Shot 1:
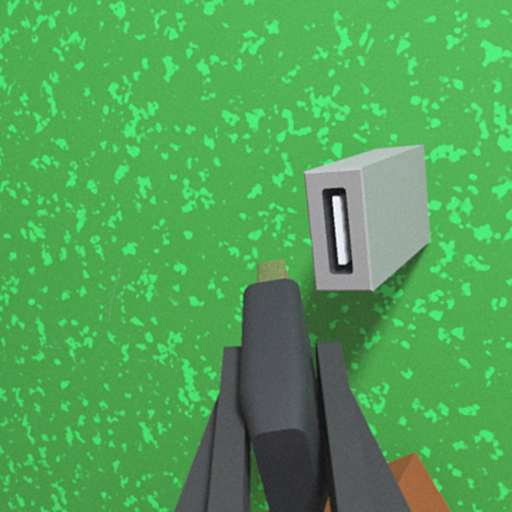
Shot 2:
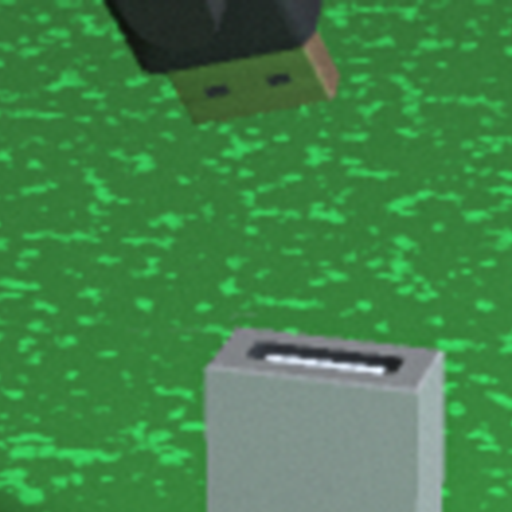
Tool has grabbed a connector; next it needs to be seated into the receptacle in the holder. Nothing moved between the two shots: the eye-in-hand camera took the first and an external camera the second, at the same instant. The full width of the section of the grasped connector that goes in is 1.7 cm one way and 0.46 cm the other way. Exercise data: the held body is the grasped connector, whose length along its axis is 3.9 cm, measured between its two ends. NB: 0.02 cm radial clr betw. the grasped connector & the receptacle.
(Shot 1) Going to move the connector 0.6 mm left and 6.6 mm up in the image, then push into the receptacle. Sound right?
No. Swing the connector's rear end 25° left and 14° up in the image, pivoting on its tip. Then make that move, and slide it straight in.
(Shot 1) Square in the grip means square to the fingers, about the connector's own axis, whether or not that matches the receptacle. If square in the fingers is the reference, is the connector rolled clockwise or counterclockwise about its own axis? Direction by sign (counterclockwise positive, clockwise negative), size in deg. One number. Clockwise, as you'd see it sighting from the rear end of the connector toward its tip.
8
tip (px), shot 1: [279, 304]
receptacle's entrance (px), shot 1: [337, 231]
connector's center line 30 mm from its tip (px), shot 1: [285, 428]
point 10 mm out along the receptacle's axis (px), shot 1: [319, 241]
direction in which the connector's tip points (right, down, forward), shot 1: [0.01, -0.47, 0.88]
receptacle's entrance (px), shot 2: [325, 357]
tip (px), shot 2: [267, 100]
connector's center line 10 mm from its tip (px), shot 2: [230, 32]
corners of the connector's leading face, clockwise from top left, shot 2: [201, 99], [341, 73], [334, 101], [193, 127]
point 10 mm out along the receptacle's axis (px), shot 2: [325, 274]
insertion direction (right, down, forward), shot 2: [-0.05, 0.87, 0.50]
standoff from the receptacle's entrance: 29.6 mm
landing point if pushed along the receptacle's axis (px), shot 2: [269, 350]
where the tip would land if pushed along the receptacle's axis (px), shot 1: [339, 263]
